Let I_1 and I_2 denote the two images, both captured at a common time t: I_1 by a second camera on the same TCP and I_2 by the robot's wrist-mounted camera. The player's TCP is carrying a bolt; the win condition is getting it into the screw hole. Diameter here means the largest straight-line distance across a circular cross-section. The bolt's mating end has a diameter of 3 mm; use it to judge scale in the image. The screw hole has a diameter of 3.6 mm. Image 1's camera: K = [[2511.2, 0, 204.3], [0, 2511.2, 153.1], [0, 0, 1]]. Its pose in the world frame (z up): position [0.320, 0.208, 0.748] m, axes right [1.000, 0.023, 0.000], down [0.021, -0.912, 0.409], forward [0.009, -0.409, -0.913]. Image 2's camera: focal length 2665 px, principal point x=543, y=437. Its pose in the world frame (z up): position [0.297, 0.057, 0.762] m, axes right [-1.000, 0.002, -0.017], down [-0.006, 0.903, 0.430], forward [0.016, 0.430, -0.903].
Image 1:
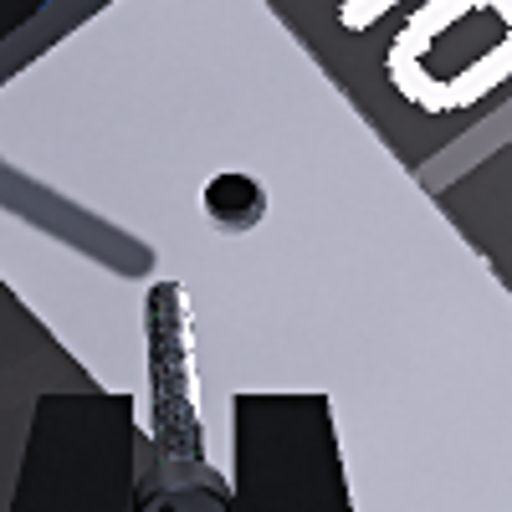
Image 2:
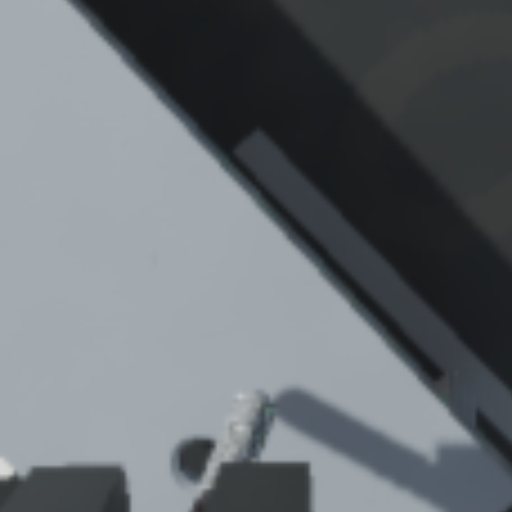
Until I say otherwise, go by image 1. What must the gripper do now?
Tilt the bolt's rear end 3° to the left, pivoting on its leading end. Move the bolt 4 mm to the right and 6 mm toward the viewer. Then slide it straight in.
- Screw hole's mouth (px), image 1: x=231, y=201
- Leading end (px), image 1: x=167, y=299
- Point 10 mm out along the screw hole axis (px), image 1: x=233, y=269
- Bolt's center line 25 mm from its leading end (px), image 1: x=182, y=502
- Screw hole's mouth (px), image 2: x=204, y=465
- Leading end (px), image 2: x=254, y=408
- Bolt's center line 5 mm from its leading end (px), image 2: x=242, y=440
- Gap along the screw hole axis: 3 mm
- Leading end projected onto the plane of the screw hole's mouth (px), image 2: x=259, y=388
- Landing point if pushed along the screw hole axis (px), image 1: x=167, y=278
